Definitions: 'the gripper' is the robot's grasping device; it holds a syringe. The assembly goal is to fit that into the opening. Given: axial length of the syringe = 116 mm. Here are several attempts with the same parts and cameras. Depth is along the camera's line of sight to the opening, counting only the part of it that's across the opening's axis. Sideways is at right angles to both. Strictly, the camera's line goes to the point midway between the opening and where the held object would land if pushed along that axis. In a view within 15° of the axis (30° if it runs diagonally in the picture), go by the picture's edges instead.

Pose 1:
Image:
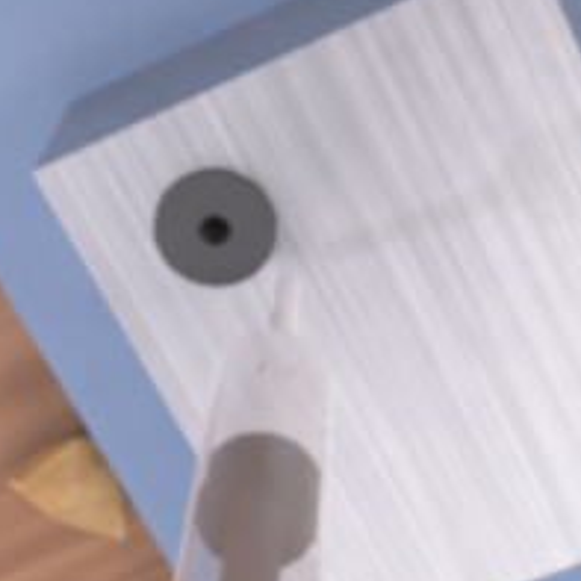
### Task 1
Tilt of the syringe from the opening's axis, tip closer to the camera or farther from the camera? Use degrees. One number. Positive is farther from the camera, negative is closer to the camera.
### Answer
0
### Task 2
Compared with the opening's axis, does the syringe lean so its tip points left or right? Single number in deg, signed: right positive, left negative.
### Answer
0
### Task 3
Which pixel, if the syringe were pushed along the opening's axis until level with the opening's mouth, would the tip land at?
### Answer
[288, 271]

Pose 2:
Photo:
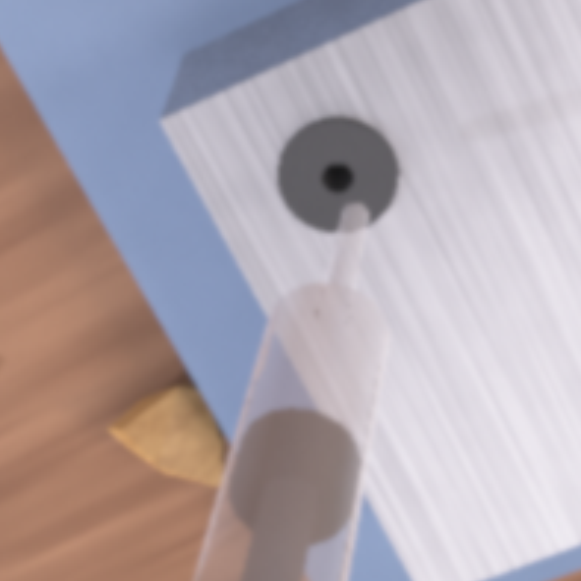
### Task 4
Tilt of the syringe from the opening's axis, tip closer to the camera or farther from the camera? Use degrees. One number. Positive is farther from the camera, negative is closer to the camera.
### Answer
-7
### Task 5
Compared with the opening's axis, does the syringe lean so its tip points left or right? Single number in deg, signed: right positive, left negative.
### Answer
5
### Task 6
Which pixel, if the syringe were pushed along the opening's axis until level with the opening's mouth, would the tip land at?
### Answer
[357, 174]

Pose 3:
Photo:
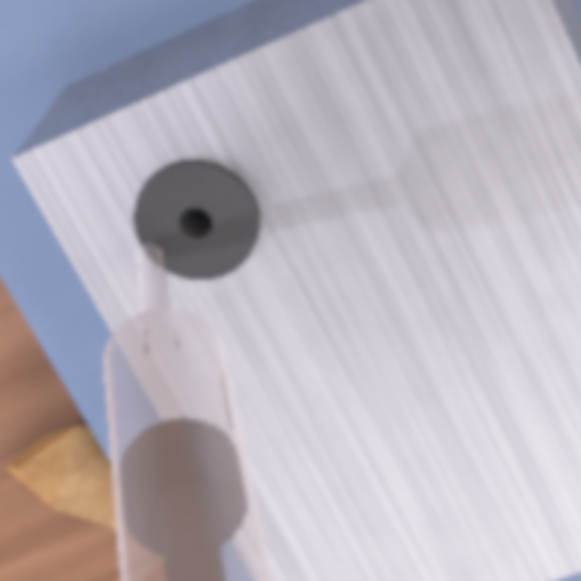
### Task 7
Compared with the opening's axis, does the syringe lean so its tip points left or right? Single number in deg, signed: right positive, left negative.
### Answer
-14
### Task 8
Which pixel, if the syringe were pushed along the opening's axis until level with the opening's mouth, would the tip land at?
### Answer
[151, 250]

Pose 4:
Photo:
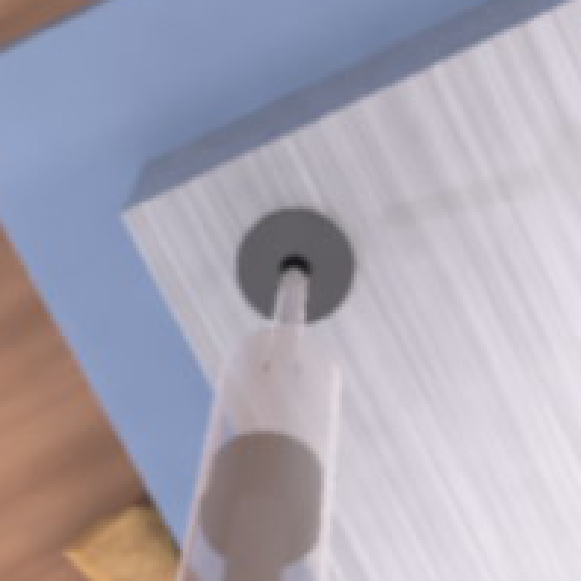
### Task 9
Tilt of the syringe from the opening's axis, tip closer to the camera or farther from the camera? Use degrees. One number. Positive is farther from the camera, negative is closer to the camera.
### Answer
-7
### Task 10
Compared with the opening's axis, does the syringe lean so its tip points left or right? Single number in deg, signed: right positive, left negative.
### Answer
2
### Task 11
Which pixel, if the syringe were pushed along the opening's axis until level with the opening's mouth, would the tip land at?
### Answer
[296, 256]

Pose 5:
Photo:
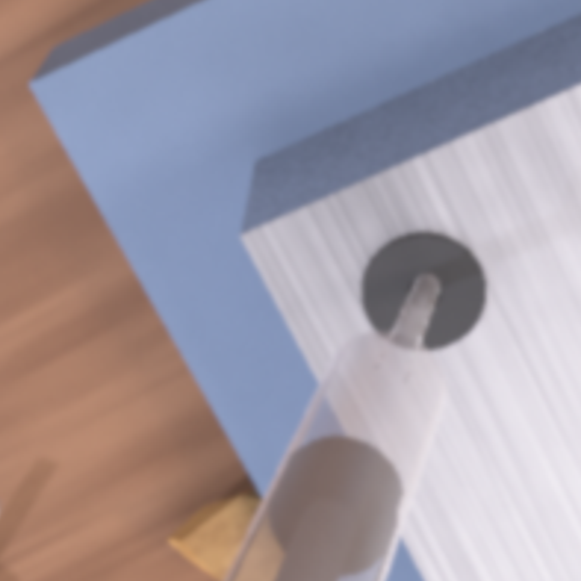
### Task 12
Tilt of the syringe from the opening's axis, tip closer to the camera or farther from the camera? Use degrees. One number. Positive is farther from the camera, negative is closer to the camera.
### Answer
-1
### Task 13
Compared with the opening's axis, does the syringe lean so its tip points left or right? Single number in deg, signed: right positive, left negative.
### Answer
11
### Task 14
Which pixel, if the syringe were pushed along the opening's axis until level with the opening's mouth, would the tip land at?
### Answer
[427, 280]

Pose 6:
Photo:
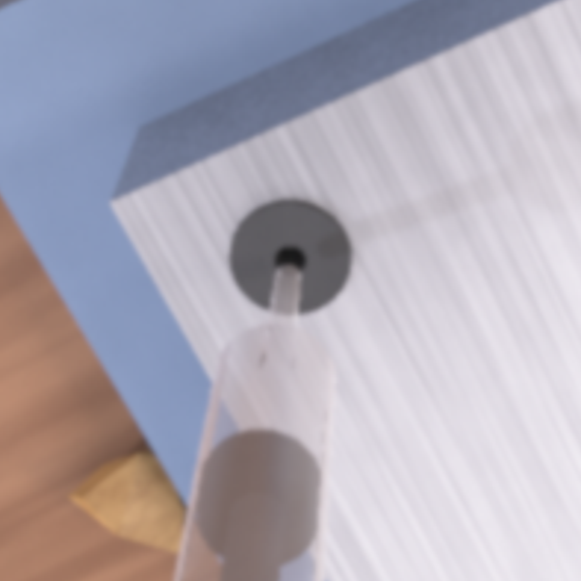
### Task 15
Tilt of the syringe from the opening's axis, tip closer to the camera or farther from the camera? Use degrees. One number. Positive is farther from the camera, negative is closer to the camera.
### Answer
0
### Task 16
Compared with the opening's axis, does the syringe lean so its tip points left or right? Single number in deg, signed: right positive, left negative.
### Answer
0
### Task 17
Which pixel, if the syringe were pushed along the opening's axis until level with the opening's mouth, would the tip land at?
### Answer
[290, 260]

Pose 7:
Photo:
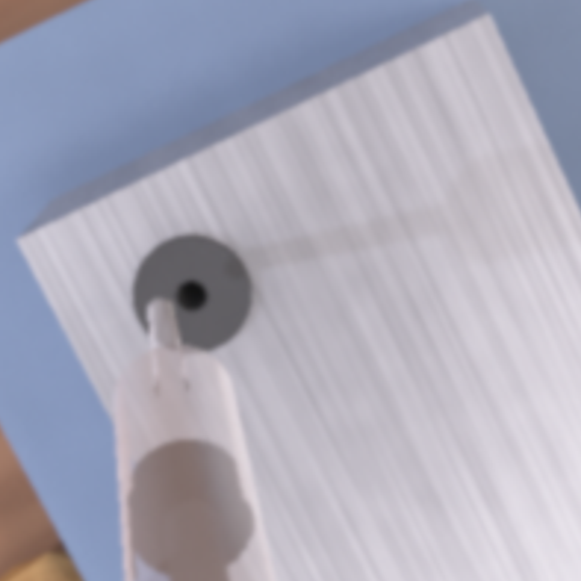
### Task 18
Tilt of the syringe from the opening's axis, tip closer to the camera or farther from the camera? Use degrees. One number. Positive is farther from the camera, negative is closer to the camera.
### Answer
-4
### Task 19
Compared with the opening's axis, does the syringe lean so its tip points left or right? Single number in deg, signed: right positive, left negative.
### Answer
-11
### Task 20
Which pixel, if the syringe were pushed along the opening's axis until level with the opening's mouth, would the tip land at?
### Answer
[167, 292]

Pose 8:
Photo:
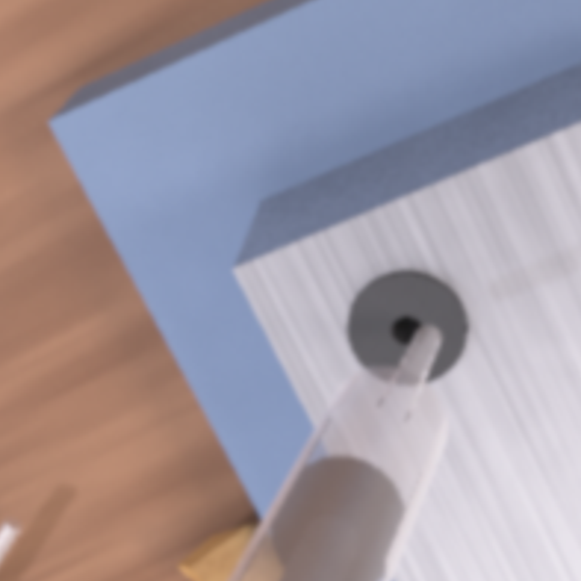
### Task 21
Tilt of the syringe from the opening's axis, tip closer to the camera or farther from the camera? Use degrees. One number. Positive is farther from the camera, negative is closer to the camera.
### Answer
1
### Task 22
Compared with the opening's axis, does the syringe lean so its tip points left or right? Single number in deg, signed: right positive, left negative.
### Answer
8
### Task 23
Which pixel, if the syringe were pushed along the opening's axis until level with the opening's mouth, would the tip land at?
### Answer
[431, 315]
